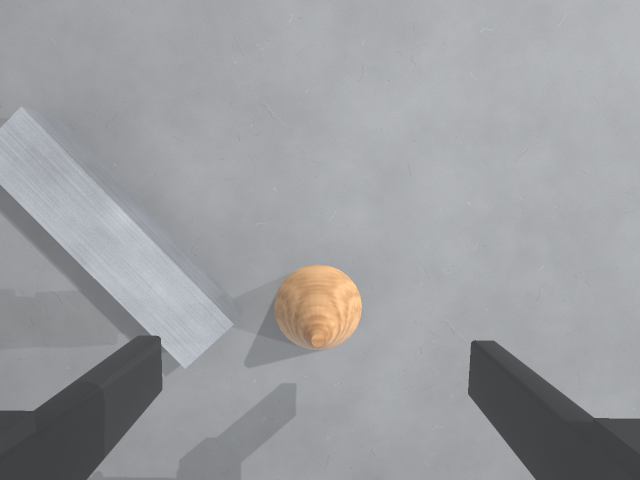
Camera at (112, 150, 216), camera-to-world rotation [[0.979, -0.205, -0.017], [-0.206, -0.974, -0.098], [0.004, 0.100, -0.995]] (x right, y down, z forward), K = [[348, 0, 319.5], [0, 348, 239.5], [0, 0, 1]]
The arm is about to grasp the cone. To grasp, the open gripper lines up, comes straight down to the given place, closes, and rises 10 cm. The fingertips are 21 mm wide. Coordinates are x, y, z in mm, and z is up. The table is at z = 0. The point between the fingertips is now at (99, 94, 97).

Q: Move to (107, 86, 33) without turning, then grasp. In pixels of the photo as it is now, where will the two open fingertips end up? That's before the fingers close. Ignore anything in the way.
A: (232, 321) and (434, 324)

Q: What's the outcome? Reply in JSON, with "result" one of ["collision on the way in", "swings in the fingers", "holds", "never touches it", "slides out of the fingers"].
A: {"result": "holds"}
